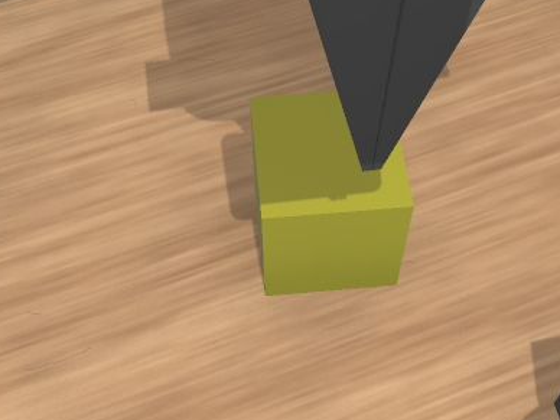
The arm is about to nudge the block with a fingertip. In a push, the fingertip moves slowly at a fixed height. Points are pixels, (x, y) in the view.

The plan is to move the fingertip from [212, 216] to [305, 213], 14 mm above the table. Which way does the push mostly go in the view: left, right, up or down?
right

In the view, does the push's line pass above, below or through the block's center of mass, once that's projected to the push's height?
Through it

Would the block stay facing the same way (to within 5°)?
Yes.
